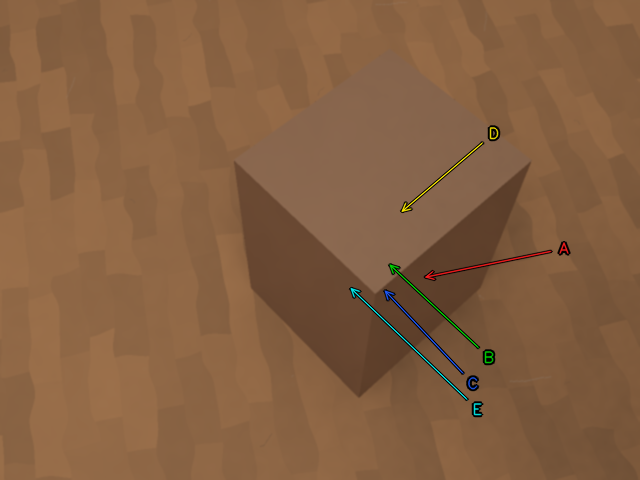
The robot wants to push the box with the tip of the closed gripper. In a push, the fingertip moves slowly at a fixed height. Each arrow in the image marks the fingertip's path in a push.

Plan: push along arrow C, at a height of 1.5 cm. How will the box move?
It slides along with almost no turn.
